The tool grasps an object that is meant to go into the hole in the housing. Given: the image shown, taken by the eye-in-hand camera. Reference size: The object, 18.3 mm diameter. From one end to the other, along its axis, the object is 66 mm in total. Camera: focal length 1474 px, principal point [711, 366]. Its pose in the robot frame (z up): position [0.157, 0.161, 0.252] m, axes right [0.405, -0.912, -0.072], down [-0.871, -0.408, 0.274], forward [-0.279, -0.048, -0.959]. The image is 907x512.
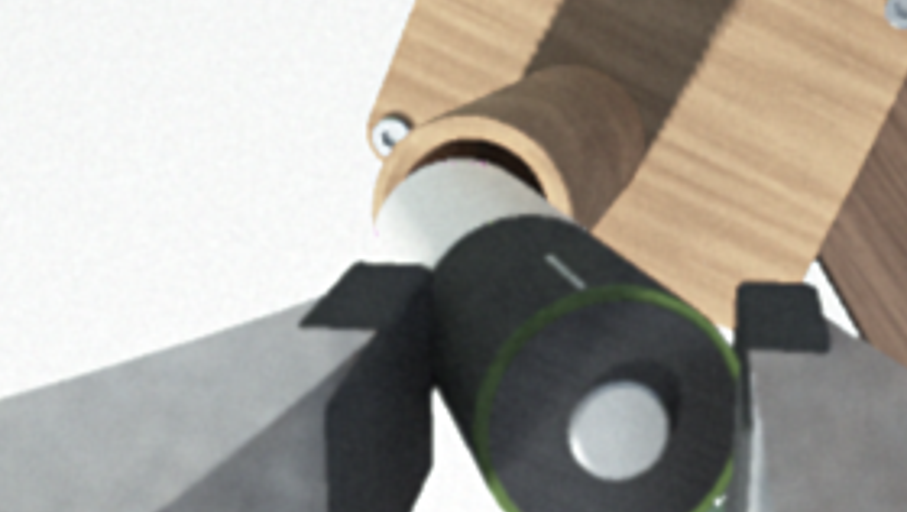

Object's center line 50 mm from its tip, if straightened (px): [297, 383]
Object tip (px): [460, 247]
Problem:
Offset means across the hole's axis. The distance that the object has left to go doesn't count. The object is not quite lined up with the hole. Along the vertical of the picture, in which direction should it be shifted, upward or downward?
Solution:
Downward
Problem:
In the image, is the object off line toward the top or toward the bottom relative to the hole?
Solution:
Toward the top
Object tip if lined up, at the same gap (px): [415, 259]
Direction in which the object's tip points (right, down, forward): [-0.31, -0.25, 0.92]
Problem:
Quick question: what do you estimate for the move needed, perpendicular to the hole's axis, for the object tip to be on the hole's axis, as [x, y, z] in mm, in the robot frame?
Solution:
[-3.3, 3.9, 0.0]
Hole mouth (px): [471, 216]
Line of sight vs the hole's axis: 17°
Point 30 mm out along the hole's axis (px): [403, 268]
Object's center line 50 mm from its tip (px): [565, 367]
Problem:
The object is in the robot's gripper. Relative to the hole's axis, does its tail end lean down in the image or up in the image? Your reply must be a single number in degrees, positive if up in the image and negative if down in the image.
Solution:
1
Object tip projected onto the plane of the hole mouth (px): [510, 205]
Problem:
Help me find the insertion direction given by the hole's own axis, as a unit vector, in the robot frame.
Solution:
[0.00, 0.00, -1.00]
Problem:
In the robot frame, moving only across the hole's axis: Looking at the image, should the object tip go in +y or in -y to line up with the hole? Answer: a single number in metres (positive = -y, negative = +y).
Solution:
-0.0039
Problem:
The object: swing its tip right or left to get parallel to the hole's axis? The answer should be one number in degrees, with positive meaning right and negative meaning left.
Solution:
22
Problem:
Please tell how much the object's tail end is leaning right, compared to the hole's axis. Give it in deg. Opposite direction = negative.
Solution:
22
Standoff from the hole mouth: 0.0255 m
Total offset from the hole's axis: 0.0051 m
